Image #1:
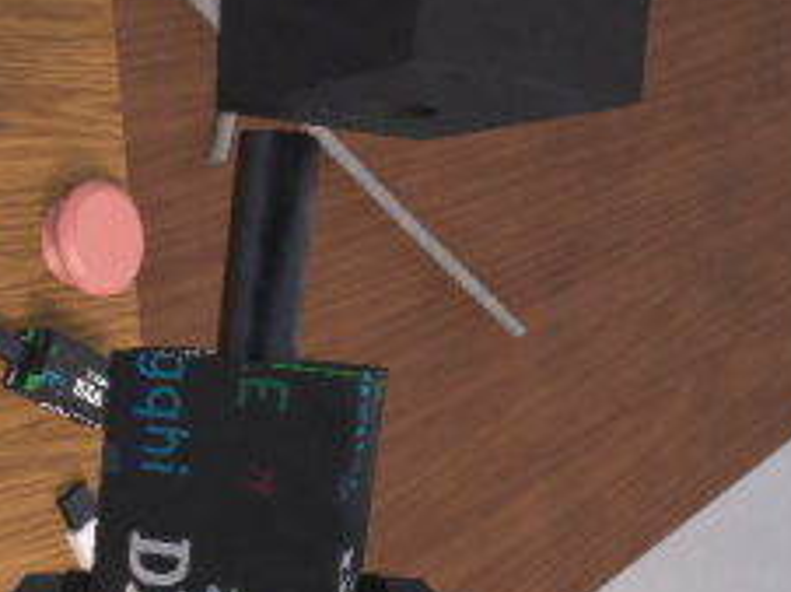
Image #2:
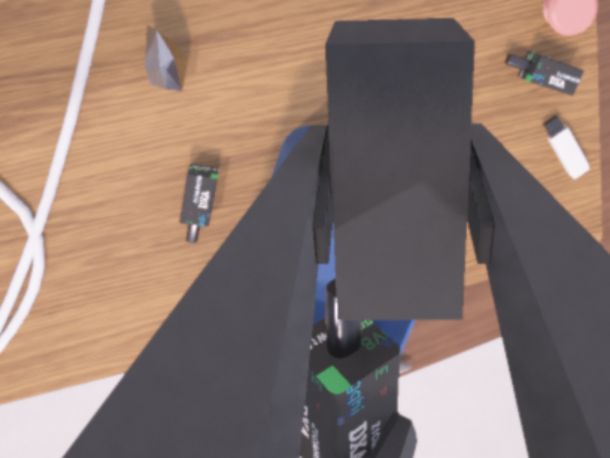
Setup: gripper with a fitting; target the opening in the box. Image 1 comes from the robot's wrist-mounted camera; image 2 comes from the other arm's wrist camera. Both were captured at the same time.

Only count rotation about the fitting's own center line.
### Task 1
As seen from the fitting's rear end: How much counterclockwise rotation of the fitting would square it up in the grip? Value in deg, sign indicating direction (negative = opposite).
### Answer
-16
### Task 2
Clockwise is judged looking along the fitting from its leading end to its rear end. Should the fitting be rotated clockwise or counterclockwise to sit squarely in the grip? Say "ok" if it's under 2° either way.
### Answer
counterclockwise
